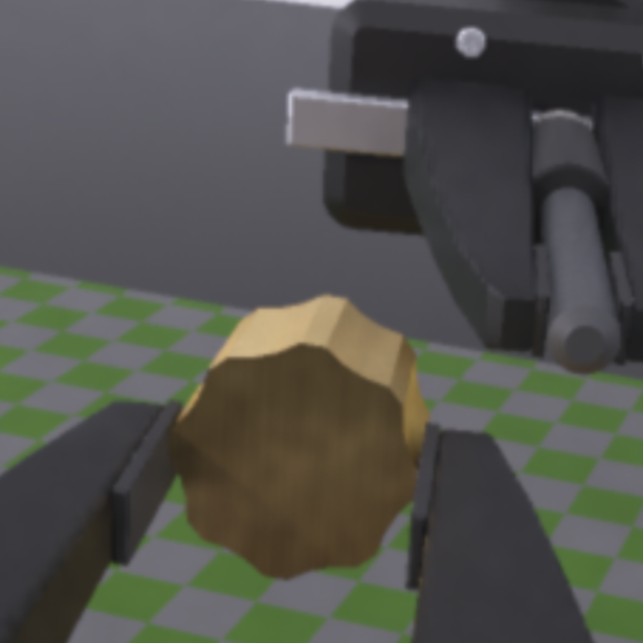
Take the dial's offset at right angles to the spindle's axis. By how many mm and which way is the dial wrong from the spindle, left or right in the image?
27 mm left

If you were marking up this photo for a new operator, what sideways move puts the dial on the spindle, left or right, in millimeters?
Right, 27 mm

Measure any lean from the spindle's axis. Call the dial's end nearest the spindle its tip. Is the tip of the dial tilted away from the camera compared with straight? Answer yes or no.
yes

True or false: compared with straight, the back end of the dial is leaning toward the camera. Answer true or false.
true

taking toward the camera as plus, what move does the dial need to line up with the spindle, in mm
+10 mm
